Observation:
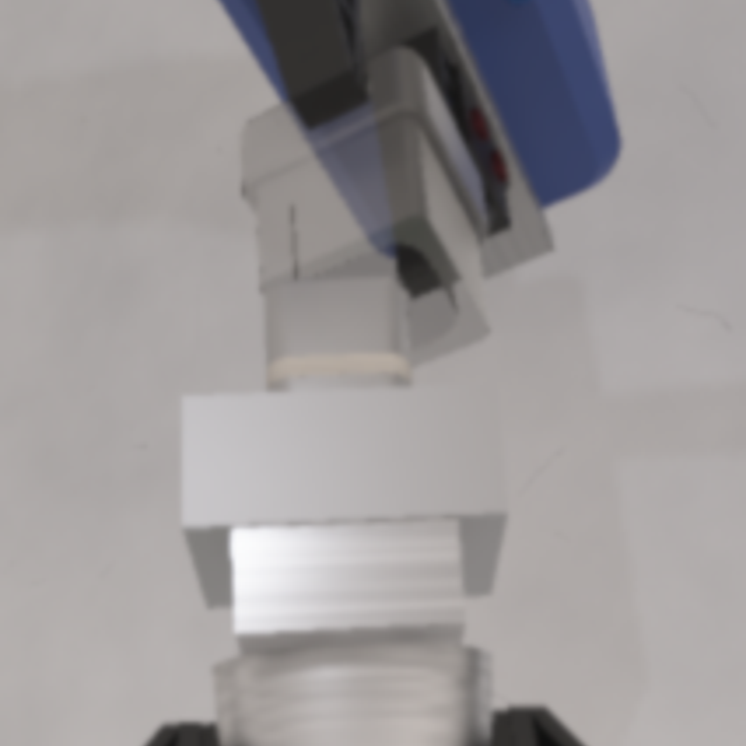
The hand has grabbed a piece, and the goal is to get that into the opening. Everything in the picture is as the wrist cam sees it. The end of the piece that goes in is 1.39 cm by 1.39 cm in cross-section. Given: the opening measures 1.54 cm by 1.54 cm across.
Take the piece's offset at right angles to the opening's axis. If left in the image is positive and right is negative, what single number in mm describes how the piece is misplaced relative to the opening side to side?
+4.6 mm
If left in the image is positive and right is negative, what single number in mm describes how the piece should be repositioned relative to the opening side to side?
-4.6 mm
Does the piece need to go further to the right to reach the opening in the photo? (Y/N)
Y
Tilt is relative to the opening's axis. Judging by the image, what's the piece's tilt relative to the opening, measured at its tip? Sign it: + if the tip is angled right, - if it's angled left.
2°
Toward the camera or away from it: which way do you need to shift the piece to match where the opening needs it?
Away
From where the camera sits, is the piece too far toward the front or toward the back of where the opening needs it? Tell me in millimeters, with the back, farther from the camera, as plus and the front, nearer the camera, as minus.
-10.8 mm
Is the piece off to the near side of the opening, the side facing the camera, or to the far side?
near
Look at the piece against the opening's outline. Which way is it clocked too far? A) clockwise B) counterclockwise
A
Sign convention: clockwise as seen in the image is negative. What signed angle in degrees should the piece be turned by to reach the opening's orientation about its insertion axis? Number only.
25
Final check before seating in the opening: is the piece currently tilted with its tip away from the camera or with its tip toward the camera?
It is tilted with its tip 8° toward the camera.
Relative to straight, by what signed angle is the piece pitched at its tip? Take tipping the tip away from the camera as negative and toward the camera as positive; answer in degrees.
+8°
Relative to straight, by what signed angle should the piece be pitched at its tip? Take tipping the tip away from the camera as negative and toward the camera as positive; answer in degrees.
-8°
